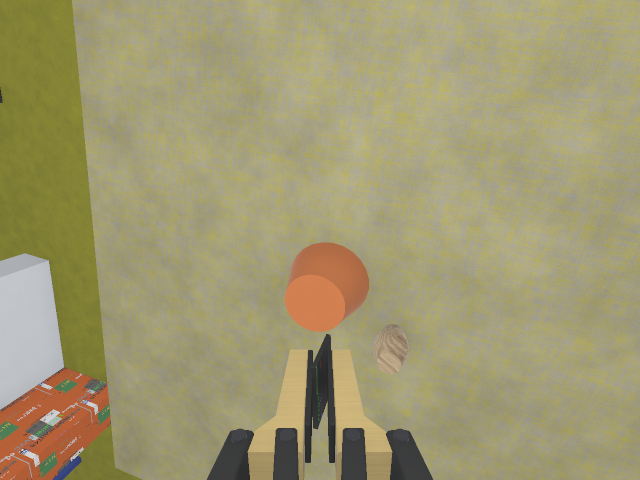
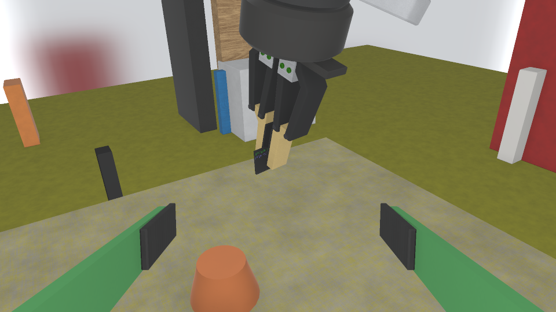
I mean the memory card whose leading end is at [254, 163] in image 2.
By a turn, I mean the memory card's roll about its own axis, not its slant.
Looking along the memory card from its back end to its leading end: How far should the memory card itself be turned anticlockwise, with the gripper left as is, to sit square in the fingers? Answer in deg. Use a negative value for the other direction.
+16
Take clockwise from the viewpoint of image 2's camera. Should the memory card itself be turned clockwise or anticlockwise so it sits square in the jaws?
clockwise
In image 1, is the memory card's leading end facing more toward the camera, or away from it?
away
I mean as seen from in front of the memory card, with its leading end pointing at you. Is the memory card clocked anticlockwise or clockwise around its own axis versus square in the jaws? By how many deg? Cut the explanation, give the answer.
16° anticlockwise
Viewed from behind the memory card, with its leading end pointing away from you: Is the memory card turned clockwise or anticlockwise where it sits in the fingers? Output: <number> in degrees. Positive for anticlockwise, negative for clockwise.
-16
